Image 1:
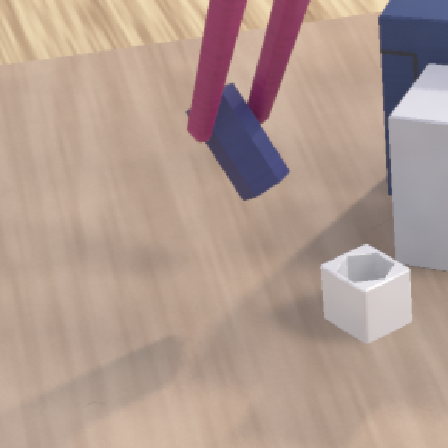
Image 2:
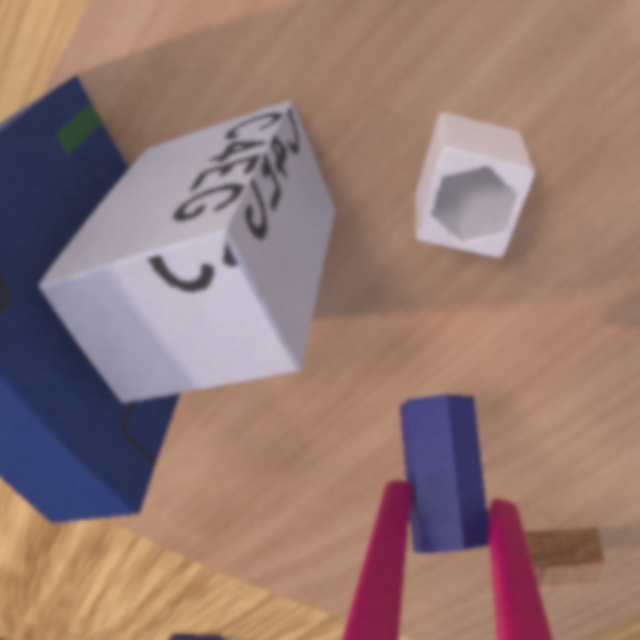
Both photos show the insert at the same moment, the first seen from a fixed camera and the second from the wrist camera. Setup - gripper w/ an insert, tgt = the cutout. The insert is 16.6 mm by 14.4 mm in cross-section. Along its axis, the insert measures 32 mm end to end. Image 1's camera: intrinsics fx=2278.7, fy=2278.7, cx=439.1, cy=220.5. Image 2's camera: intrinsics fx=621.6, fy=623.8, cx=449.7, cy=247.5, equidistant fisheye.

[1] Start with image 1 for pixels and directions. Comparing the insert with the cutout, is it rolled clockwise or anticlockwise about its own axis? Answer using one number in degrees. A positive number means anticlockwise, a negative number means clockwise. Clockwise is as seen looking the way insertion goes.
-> +2
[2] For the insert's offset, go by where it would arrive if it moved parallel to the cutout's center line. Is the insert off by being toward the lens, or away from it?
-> Away from the lens, 31 mm.
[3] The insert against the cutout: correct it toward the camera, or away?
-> toward the camera
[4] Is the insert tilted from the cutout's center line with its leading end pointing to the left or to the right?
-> Right
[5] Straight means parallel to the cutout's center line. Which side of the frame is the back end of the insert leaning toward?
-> Left
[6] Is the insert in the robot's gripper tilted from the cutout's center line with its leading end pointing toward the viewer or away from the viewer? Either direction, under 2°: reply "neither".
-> Toward
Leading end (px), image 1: [266, 186]
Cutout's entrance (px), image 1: [365, 266]
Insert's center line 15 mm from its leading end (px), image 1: [239, 144]
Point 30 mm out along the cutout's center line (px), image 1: [359, 176]
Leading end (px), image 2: [436, 401]
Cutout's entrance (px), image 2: [474, 206]
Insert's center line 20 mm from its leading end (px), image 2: [445, 494]
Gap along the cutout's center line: 12 mm
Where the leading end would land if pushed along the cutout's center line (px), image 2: [434, 363]
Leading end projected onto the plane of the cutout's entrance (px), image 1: [269, 219]
